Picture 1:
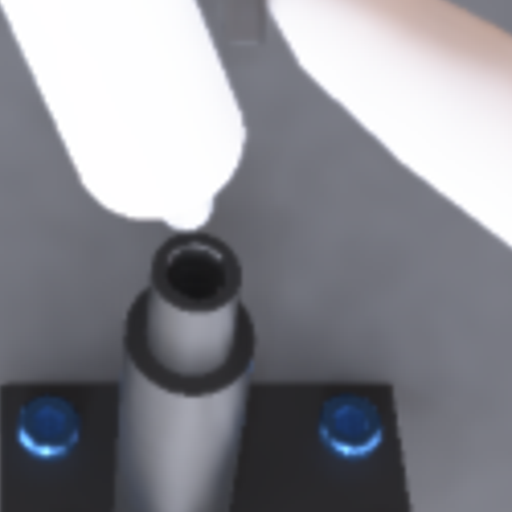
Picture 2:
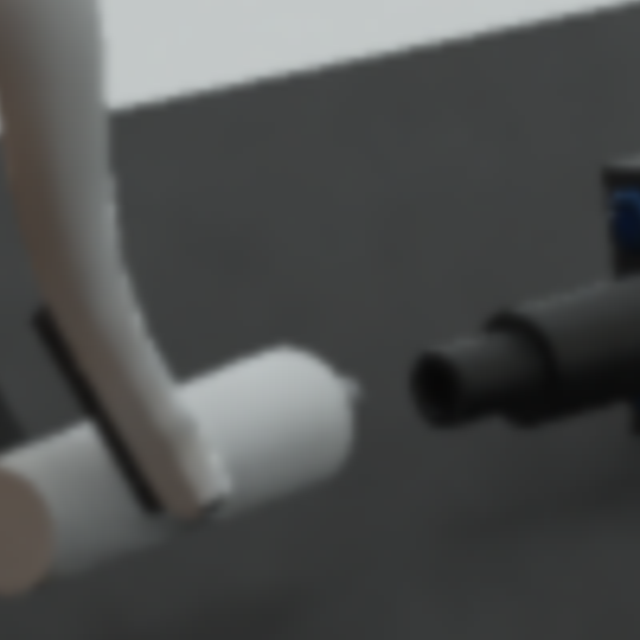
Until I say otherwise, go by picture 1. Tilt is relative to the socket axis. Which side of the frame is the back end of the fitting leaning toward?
Left
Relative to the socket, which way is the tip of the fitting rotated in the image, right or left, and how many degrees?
Right, 16 degrees
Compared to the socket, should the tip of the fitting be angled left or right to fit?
Left.
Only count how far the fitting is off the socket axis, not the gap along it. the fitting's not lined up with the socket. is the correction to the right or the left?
to the right
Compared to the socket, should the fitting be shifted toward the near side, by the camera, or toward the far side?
Toward the far side, 2.2 mm.
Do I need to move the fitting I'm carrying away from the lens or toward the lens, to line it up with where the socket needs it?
I need to move it away from the lens.
